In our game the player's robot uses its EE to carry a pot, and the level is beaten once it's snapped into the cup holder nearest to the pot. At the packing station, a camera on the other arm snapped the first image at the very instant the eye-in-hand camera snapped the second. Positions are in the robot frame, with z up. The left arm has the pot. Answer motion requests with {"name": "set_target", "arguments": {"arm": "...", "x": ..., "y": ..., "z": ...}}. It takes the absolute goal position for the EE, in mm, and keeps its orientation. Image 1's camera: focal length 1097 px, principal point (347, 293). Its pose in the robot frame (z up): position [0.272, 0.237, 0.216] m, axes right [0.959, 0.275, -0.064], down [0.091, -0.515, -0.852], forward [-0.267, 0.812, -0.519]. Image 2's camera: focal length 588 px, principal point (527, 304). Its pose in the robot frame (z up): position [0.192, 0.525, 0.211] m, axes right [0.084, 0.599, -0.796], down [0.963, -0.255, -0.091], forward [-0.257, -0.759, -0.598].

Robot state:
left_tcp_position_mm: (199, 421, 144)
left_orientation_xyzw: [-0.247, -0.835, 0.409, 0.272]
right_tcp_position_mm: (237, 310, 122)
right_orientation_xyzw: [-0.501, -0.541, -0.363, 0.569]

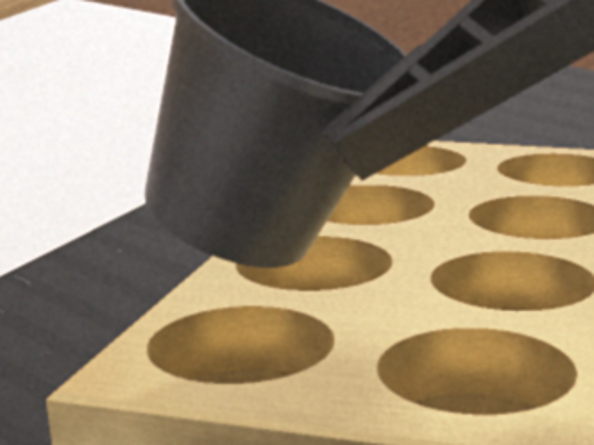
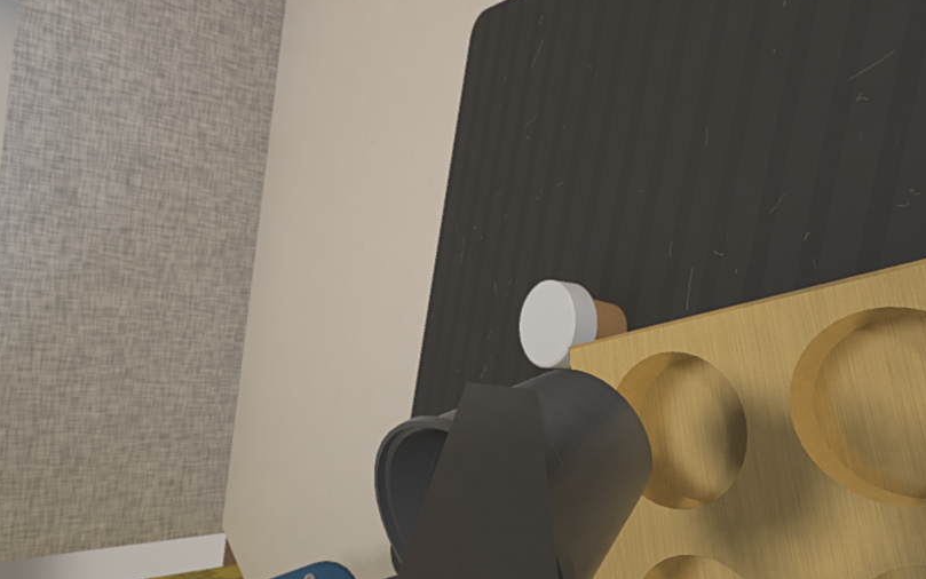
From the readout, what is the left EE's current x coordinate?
199
